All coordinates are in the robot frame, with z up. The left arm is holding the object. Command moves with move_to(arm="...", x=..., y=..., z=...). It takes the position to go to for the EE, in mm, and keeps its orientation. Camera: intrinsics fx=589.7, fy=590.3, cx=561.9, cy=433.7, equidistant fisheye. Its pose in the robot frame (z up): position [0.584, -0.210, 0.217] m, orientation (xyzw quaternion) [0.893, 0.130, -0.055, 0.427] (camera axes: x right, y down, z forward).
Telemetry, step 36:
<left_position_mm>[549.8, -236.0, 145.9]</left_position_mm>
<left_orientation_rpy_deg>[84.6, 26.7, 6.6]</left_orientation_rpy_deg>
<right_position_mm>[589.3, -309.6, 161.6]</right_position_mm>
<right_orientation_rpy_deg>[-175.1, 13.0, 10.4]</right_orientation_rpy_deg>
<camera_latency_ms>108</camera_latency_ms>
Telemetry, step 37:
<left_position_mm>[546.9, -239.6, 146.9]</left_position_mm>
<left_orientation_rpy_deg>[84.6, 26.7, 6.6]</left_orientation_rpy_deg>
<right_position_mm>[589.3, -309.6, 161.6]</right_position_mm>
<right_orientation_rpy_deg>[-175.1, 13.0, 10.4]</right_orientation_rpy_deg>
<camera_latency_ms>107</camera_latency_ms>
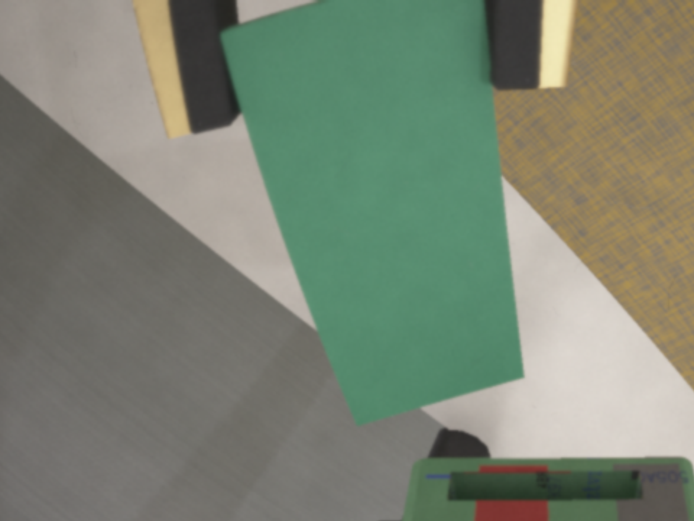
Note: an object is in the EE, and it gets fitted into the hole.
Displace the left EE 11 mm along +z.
move_to(arm="left", x=546.9, y=-239.6, z=157.9)
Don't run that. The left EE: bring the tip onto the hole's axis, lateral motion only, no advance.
move_to(arm="left", x=569.6, y=-234.7, z=158.1)
